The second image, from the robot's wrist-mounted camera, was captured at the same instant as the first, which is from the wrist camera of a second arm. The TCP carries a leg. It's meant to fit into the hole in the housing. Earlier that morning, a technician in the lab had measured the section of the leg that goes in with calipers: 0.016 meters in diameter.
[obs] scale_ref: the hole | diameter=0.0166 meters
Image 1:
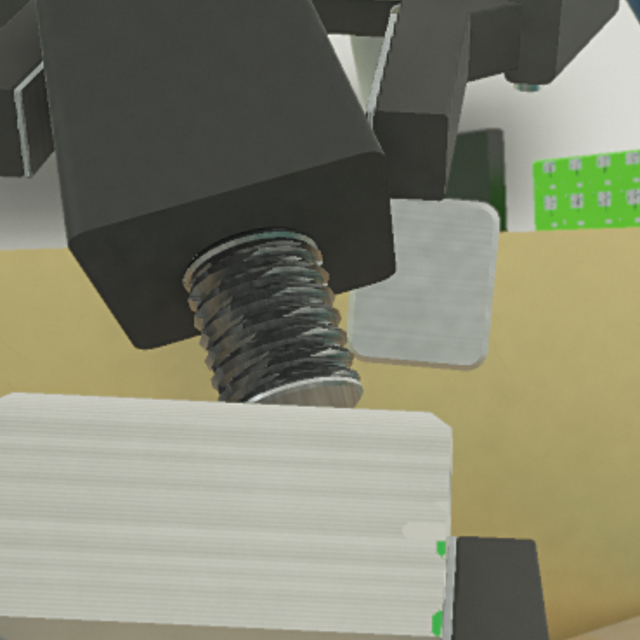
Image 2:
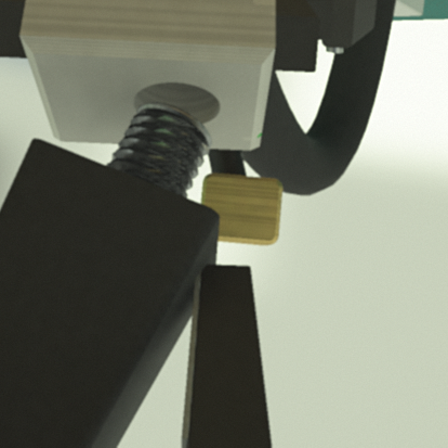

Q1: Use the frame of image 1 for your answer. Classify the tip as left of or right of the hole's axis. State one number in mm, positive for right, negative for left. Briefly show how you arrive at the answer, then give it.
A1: Tip at [296, 414], hole at [292, 453]
Gap along the axis ≈ 4.4 mm
Pushed straight in, it lands at [292, 453]
Its miss has a component of 0.3 px right
Scale that way ≈ 9.38 px/mm
Offset = 0.3 / 9.38 = 0.0 mm
=> 0.0

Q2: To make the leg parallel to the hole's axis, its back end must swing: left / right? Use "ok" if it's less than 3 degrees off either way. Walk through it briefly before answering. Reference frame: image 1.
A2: Tip at [296, 414]
50 mm back along its center line: [183, 39]
If it were straight, that would be at [333, 24]
The difference has a component of 148.7 px left
At about 8.38 px/mm, that's 148.7 / 8.38 = 17.7 mm
Its back end leans asin(17.7 / 50) = 21° that way, so its tip points right
=> right

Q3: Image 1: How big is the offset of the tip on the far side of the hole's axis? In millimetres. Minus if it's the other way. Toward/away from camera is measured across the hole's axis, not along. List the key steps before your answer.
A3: Image 1: tip at [296, 414], hole at [292, 453]
Image 2: tip at [175, 125], hole at [176, 105]
Let g be the gap along the axis, d the offset away from image 1's camera, and s the offset to the right in image 1
s ≈ 0.0 mm
In image 1 it looks 4.3 mm out along the axis: 0.96 g - 0.26 d = 4.3
In image 2 it looks 3.8 mm out along the axis: 0.86 g - 0.5 d - 0.1 s = 3.8
Solving: g = 4.5 mm, d = 0.2 mm
=> 0.2
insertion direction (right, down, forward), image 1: [-0.04, 0.94, -0.33]
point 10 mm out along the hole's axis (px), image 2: [173, 152]
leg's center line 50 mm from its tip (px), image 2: [48, 373]
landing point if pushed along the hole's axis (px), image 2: [177, 105]

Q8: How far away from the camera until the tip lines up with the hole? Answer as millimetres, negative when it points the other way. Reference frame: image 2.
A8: 0.1
